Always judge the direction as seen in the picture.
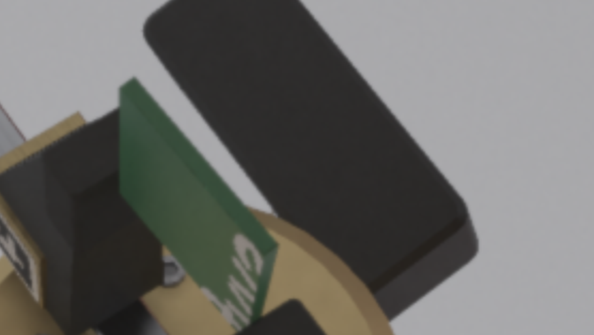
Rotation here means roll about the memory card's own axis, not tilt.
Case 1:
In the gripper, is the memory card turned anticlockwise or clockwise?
anticlockwise

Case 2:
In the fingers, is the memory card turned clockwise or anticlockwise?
anticlockwise

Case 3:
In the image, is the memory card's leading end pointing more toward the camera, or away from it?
toward
